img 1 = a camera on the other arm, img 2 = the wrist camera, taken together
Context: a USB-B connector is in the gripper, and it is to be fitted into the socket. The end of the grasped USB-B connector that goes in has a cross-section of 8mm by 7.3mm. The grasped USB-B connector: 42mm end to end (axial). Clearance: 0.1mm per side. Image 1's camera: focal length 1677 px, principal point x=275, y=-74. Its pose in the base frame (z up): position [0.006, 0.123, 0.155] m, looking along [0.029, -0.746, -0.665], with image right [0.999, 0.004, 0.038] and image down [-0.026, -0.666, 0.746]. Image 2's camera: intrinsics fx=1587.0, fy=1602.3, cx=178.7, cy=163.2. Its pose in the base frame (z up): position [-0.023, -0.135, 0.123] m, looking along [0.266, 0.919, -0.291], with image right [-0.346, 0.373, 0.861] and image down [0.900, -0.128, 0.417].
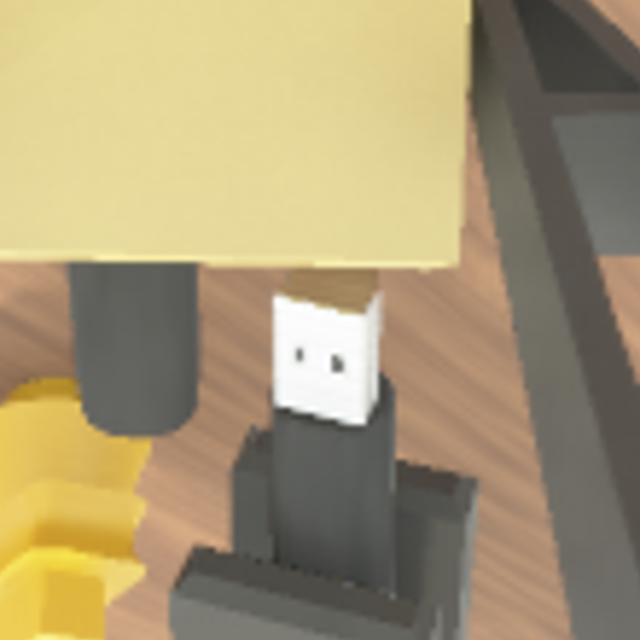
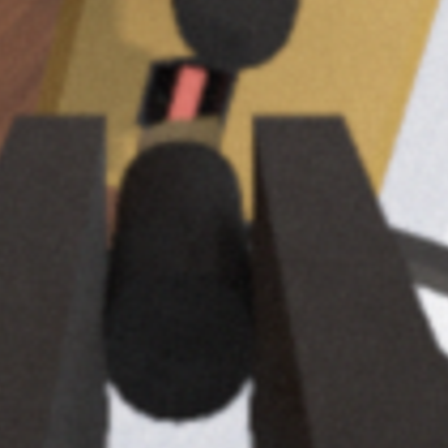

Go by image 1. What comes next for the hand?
Turn the USB-B connector 18° clockwise, as seen from its back end. Move the USB-B connector 0.0014 m left. Then slide it straight in.
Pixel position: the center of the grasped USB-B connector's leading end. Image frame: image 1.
x=333, y=280
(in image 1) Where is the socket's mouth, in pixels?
x=316, y=121
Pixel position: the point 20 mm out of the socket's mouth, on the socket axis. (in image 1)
x=316, y=318
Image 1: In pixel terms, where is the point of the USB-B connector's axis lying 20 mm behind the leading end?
x=332, y=459
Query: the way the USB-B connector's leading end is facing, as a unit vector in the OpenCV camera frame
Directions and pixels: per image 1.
[-0.01, -0.90, -0.43]
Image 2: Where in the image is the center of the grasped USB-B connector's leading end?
x=181, y=162
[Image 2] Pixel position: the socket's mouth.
x=185, y=102
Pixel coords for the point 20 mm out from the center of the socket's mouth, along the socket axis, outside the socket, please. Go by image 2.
x=185, y=160
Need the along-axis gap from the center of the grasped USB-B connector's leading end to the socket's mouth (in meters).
0.0160 m
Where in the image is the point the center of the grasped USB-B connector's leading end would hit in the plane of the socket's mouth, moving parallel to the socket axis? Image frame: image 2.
x=181, y=116
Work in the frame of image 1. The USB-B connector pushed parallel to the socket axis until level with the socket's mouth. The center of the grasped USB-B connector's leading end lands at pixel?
x=334, y=121
